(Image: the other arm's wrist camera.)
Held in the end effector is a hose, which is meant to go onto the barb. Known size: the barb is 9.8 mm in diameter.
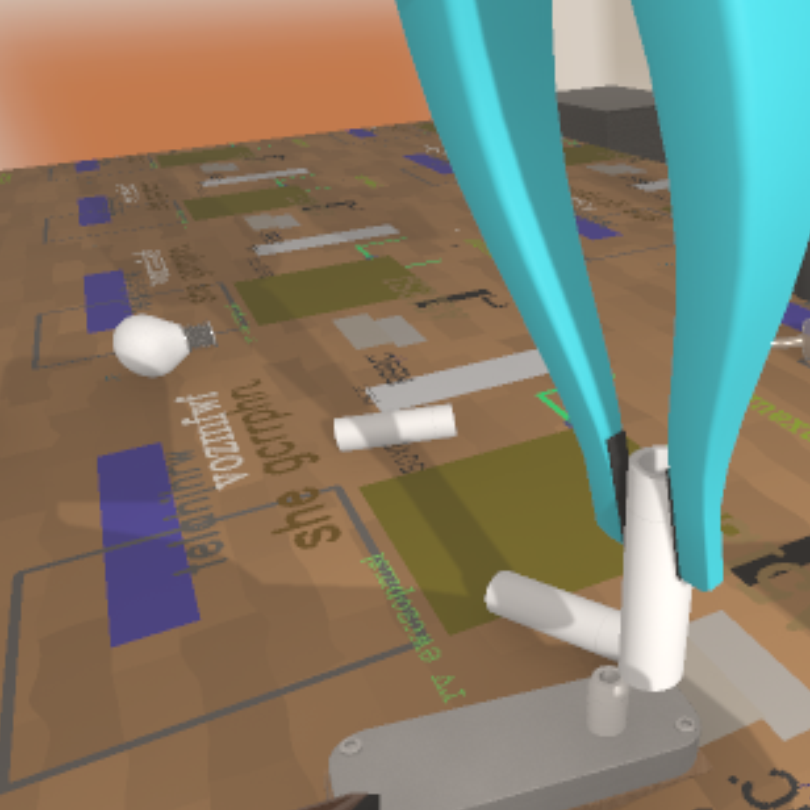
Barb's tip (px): (609, 676)
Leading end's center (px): (650, 670)
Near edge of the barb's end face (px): (608, 687)
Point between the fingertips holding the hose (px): (658, 558)
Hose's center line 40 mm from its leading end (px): (663, 503)
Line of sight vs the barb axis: 50.7 deg
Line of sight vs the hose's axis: 49.4 deg
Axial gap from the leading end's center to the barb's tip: 9.9 mm
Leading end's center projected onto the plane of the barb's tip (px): (646, 706)
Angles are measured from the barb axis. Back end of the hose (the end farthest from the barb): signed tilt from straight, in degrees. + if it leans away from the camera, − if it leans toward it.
-1.9°
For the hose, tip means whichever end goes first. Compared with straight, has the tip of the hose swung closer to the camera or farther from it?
farther
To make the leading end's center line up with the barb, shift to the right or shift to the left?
Left
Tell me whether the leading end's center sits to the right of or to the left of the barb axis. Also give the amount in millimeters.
Right, 8.8 mm
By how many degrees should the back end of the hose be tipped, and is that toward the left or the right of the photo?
1.7°, toward the right.
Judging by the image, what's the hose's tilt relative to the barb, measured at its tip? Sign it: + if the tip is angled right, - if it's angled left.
1.7°
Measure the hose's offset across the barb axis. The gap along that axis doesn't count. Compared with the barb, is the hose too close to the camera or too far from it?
Too close
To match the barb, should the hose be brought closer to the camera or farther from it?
Farther
